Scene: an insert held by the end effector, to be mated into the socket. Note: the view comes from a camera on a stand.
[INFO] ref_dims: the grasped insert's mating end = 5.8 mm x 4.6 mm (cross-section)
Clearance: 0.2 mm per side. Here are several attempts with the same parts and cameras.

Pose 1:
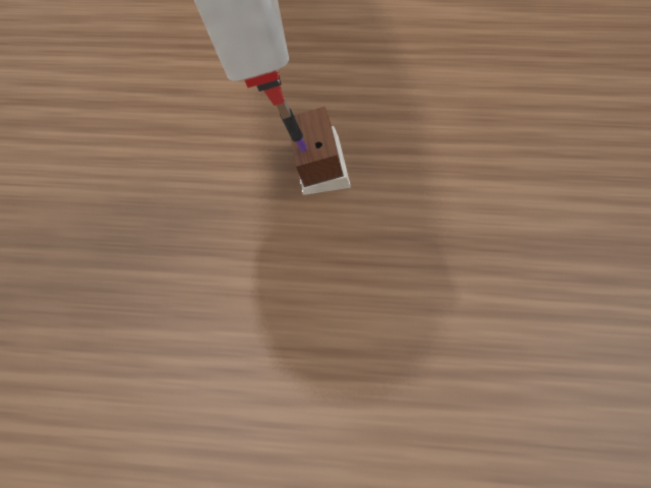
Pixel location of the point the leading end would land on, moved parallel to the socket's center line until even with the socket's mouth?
(303, 149)

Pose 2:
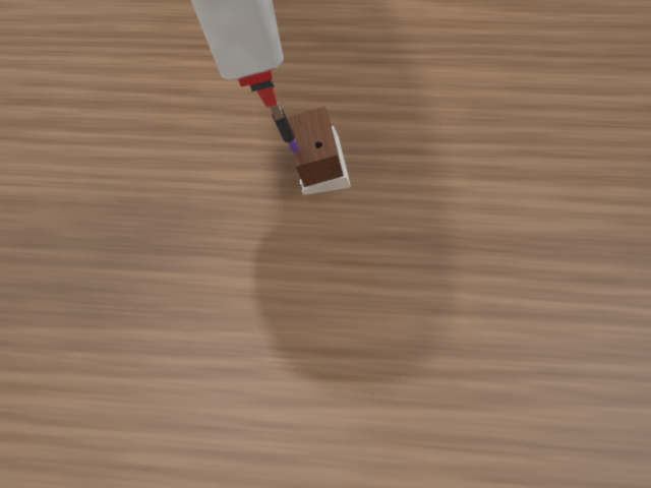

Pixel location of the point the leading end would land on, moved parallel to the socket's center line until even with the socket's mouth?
(295, 151)

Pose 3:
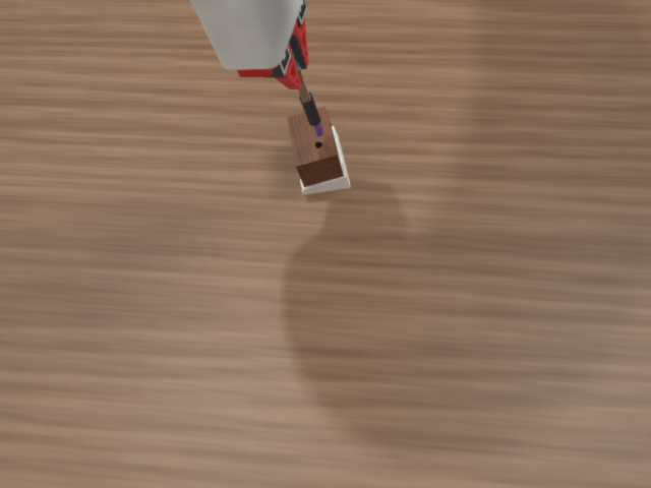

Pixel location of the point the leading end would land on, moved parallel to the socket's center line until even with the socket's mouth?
(322, 143)

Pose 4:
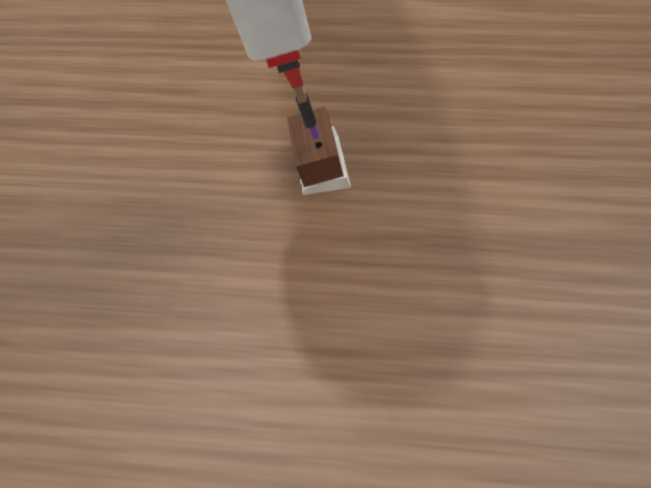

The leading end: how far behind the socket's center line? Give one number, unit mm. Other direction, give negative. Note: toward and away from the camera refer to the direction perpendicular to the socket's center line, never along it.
0

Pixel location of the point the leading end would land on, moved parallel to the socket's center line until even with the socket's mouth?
(318, 145)
